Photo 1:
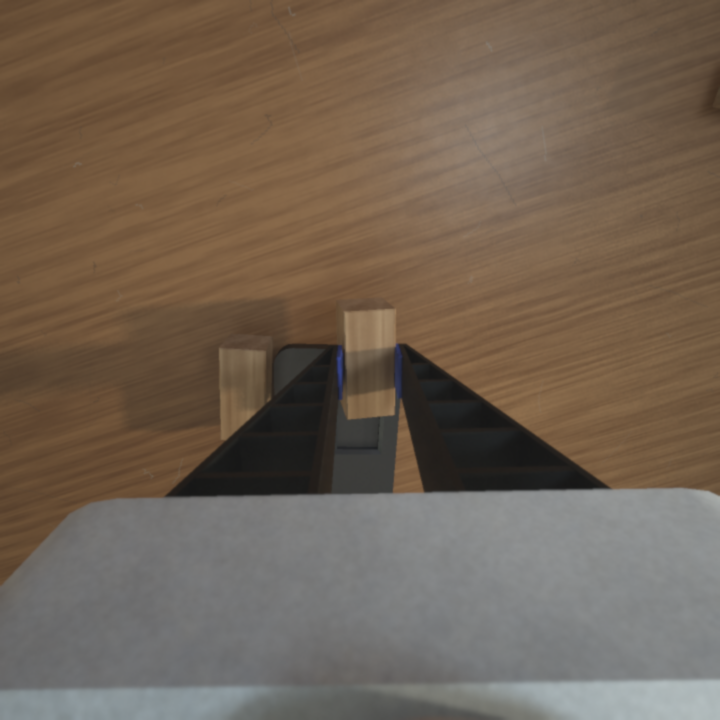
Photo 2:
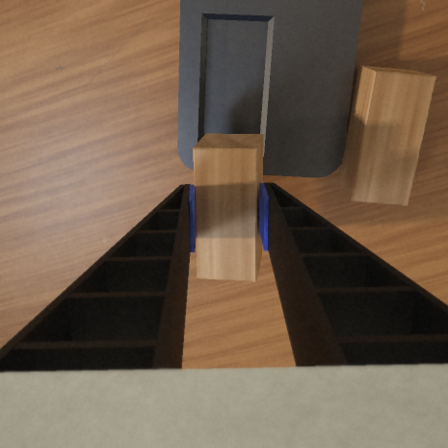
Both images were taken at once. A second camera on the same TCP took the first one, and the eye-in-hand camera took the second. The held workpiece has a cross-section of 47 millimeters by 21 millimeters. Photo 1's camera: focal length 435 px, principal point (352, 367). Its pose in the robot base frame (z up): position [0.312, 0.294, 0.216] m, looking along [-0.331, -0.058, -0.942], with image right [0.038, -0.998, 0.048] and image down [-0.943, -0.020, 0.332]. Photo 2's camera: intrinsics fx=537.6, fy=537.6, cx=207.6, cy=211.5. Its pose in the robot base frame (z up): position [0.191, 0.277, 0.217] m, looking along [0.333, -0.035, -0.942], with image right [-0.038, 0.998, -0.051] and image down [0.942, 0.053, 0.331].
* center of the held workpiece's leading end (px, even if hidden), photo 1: (359, 348)
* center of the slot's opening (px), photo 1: (359, 410)
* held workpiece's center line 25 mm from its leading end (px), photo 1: (370, 365)
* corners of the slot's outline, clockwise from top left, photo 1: (339, 367), (383, 367), (378, 451), (337, 451)
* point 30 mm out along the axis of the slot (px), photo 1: (363, 438)
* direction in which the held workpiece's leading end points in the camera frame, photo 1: [-0.17, -0.33, 0.93]
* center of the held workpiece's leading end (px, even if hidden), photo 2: (235, 194)
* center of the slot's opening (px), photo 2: (234, 88)
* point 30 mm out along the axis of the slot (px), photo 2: (233, 98)
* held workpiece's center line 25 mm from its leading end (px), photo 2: (225, 216)
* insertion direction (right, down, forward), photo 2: [0.05, -0.33, 0.94]
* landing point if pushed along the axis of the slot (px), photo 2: (235, 185)
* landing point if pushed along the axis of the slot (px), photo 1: (357, 340)
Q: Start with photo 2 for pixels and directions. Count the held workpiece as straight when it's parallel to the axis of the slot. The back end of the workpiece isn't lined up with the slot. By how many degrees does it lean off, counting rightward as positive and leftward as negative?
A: -7°
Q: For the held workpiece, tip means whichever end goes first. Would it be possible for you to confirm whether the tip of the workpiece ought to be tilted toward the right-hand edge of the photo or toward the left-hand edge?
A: It ought to be tilted toward the left-hand edge.
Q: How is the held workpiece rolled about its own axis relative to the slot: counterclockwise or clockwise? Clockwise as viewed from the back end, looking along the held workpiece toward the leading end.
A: counterclockwise
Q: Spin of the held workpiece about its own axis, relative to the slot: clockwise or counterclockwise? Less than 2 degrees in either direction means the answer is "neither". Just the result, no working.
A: counterclockwise
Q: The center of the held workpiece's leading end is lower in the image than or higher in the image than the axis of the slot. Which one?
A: lower
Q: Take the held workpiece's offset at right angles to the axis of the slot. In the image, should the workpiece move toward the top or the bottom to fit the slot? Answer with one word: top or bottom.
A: top
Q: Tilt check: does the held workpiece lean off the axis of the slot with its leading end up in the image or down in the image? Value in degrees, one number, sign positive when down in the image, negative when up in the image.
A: 0
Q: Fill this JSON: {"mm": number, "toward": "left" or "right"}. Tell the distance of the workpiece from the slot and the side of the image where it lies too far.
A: {"mm": 1.1, "toward": "right"}
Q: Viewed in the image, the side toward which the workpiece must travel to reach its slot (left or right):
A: Left
